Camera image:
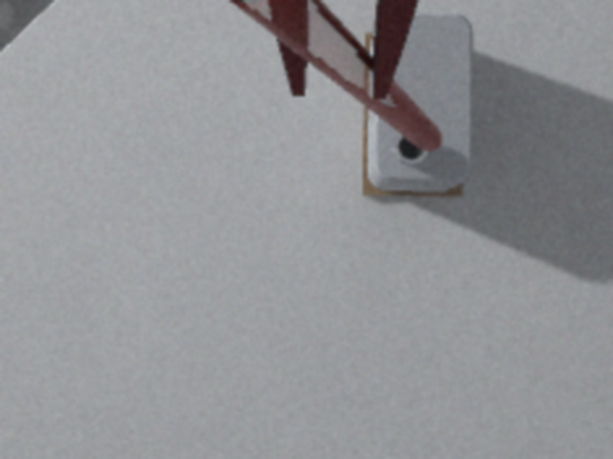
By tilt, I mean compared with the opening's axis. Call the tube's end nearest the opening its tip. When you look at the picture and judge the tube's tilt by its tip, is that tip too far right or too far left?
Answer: The tip is too far right.
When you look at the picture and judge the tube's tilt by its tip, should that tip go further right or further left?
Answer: The tip should go further left.
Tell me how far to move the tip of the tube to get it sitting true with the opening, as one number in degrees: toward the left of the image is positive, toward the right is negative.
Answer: 15°
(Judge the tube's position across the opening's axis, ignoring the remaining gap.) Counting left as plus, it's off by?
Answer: -3 mm
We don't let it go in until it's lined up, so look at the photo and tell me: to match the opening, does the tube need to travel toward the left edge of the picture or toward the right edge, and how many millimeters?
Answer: Toward the left edge, 3 mm
